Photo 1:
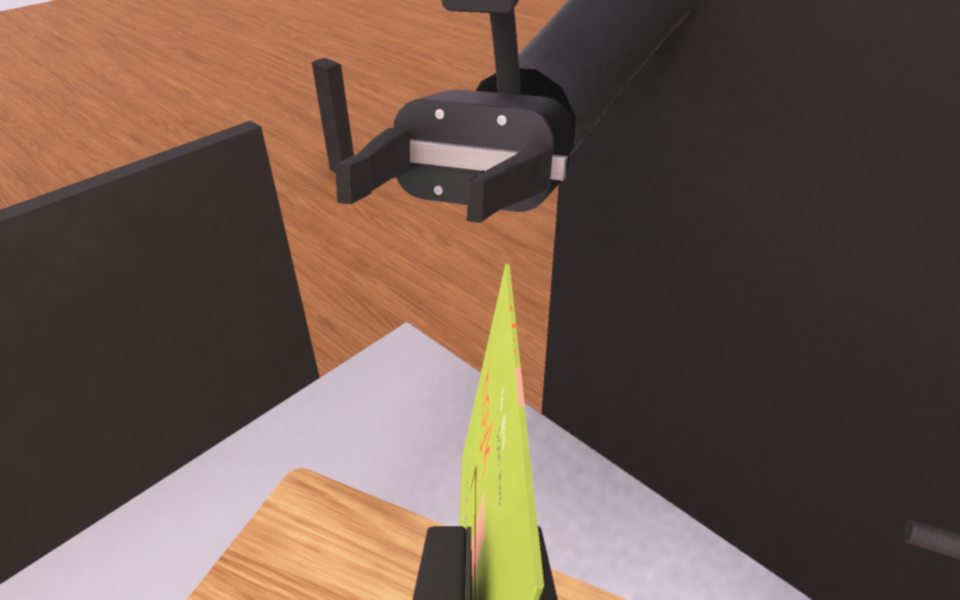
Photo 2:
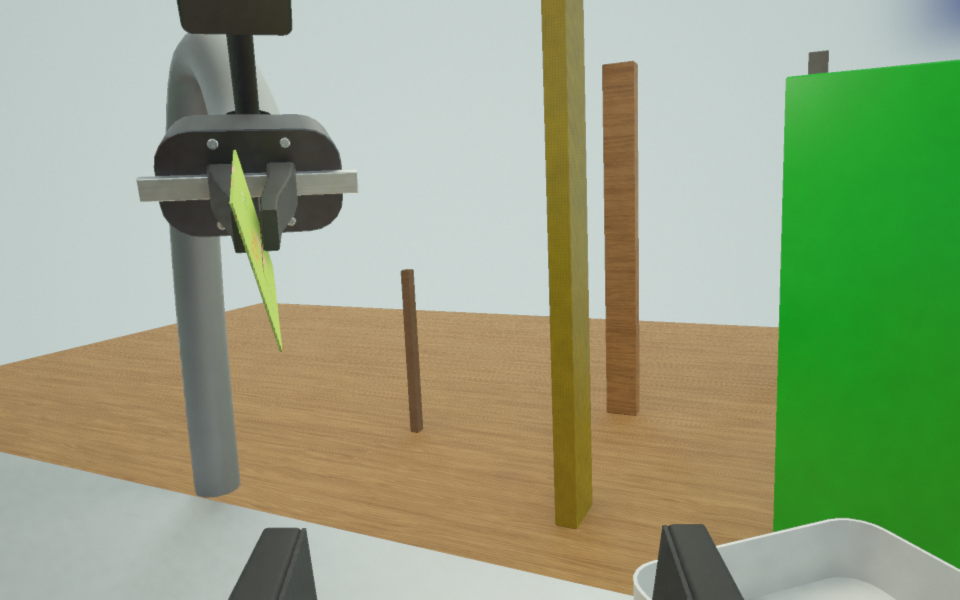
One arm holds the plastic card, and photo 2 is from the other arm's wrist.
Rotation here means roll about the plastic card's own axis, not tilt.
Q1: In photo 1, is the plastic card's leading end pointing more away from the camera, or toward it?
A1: Away
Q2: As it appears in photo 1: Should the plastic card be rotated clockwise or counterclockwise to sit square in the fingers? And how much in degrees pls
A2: 11.4° counterclockwise
